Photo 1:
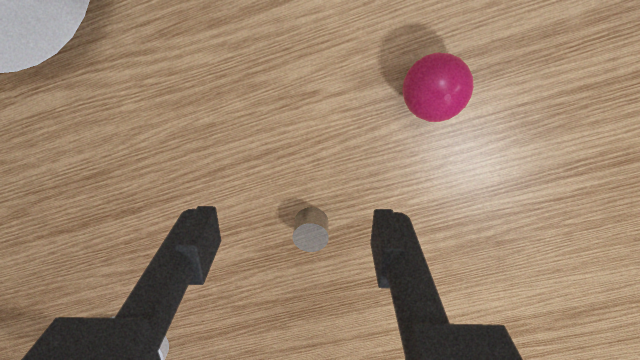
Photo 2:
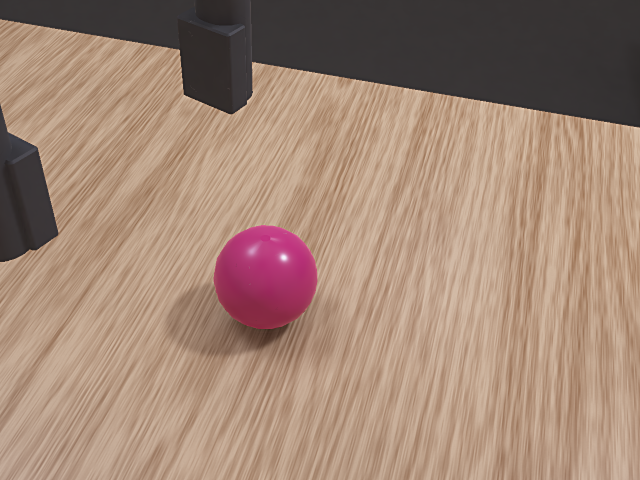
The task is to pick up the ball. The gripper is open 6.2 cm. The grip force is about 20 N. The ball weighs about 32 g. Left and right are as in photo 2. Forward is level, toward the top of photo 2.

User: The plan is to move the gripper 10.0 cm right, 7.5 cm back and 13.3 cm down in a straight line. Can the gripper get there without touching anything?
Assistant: Yes
